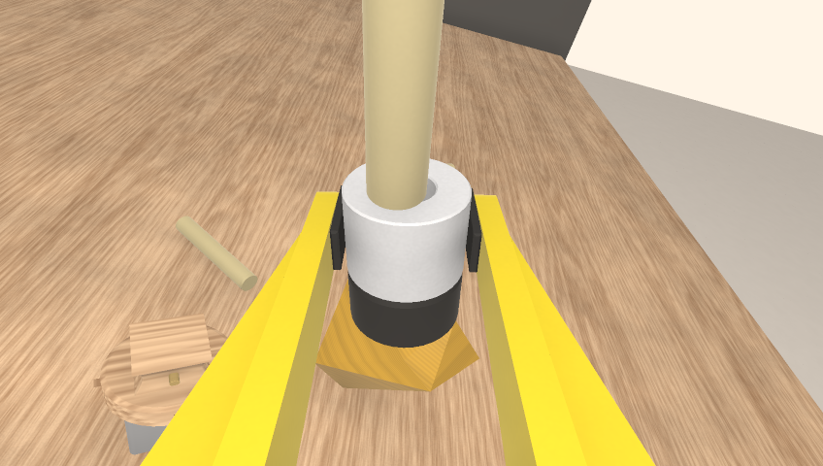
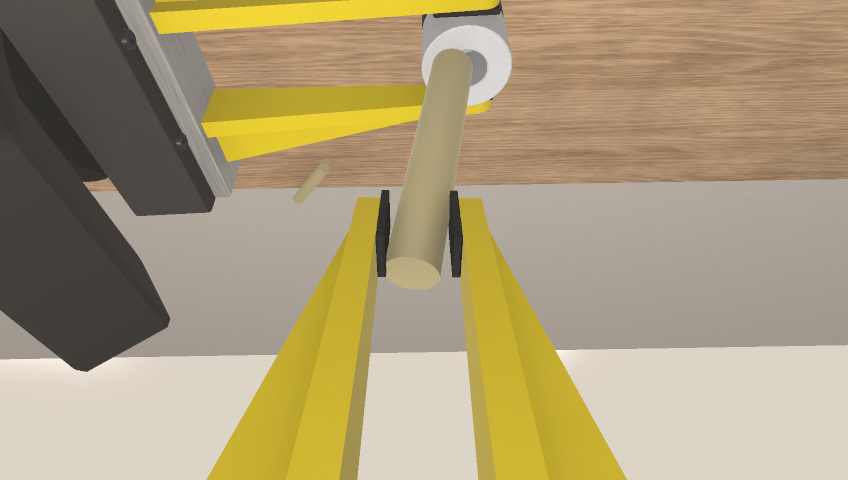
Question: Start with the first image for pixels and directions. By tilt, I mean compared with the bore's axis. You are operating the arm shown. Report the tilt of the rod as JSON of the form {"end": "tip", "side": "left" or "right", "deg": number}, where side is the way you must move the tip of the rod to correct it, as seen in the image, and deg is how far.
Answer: {"end": "tip", "side": "right", "deg": 2}
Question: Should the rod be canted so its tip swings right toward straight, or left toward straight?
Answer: Right
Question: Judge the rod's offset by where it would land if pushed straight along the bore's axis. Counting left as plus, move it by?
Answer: -2.0 mm
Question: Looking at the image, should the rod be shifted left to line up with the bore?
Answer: No
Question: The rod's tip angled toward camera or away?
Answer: away
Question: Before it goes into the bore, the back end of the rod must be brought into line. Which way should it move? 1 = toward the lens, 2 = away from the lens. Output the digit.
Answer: 2
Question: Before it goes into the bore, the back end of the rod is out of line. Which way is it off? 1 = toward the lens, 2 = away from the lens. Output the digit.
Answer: 1
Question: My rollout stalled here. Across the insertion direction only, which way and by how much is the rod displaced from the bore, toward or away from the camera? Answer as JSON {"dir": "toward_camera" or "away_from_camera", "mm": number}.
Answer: {"dir": "toward_camera", "mm": 4.2}
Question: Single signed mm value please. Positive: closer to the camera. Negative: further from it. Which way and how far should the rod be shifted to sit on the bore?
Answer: -4.2
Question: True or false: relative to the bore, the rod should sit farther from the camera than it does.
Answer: True
